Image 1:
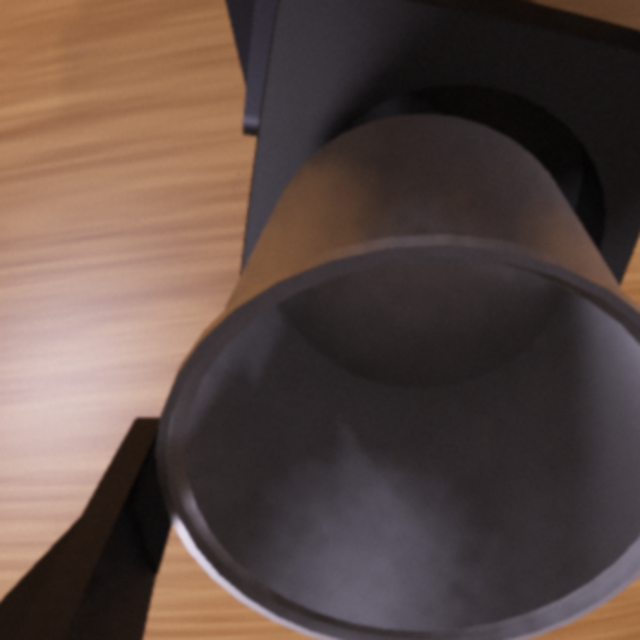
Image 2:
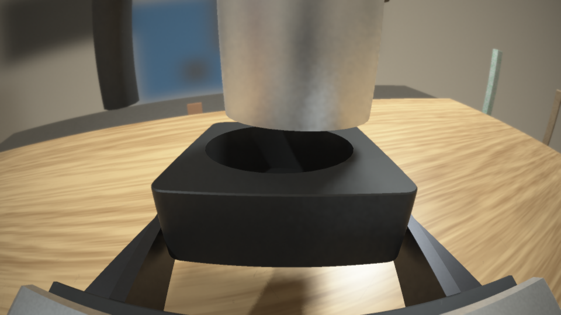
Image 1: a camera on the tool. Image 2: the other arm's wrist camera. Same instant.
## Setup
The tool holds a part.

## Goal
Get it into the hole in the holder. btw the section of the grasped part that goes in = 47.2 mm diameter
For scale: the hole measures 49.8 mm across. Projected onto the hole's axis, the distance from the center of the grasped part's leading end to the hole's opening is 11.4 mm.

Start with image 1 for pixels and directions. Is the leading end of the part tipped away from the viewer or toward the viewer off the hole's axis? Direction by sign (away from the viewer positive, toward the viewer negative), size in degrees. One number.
3
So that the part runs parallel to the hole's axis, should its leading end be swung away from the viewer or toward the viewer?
Toward
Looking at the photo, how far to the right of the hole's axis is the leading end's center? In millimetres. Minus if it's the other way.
-6.0
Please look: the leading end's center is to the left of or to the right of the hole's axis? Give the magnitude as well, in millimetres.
Left, 6.0 mm
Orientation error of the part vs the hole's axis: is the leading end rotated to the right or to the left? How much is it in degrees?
0°
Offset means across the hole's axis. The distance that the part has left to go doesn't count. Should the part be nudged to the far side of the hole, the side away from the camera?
Yes
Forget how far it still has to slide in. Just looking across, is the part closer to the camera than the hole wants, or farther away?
closer
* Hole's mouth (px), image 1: x=457, y=229
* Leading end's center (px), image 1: x=421, y=263
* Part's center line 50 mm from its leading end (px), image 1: x=432, y=496
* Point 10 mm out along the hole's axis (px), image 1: x=460, y=259
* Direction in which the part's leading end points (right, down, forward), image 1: [-0.02, -0.50, 0.86]
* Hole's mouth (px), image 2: x=279, y=142
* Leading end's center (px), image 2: x=297, y=109
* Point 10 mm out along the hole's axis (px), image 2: x=279, y=113
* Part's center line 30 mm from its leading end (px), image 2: x=300, y=18
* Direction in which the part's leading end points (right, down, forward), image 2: [-0.01, 0.91, 0.40]
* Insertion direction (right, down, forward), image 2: [-0.01, 0.93, 0.36]
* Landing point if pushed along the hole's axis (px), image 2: x=296, y=142
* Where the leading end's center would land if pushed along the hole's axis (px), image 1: x=420, y=228
